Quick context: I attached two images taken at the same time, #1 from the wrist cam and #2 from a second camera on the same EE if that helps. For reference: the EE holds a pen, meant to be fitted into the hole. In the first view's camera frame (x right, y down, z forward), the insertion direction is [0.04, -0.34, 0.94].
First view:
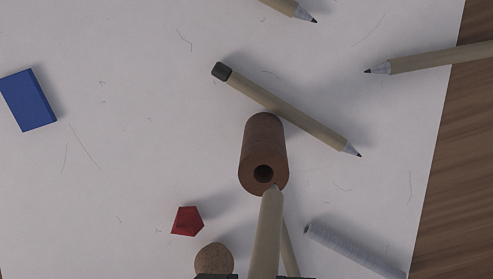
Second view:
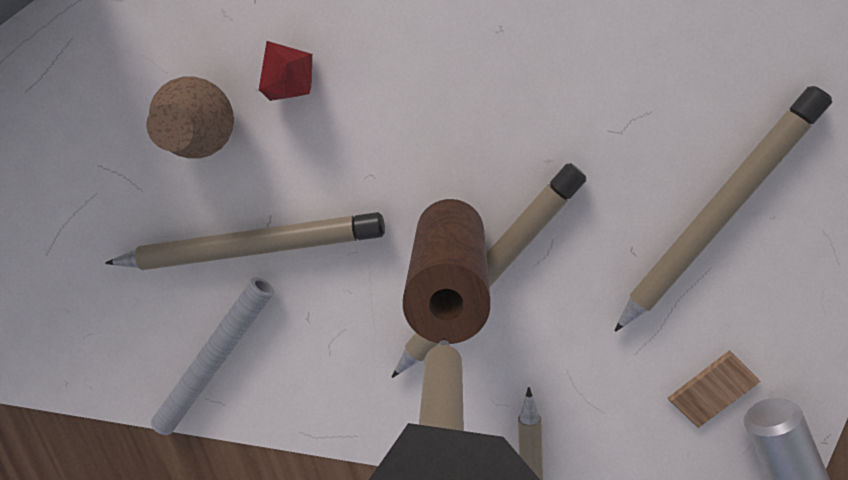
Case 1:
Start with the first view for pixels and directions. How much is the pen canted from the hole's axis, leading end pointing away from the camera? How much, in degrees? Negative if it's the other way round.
0
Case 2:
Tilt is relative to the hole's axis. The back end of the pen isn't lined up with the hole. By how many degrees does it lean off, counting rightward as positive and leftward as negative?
-5°
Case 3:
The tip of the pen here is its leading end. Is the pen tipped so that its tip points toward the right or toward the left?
Its tip points toward the right.
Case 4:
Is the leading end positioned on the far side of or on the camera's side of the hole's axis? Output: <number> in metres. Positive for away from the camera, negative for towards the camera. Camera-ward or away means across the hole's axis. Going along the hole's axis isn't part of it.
-0.0001
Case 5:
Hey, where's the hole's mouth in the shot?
(263, 173)
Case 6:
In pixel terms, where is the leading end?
(275, 183)
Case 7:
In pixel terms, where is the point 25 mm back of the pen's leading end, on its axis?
(270, 217)
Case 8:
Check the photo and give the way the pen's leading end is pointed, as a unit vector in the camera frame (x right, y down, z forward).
[0.12, -0.34, 0.93]
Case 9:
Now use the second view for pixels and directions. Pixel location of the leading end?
(444, 339)
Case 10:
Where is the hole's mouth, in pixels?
(446, 304)
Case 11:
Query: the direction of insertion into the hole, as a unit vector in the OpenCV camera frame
[0.05, -0.33, 0.94]
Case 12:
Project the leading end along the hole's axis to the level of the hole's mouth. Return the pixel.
(445, 321)
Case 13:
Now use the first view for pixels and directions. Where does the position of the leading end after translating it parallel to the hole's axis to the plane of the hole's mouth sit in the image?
(274, 173)
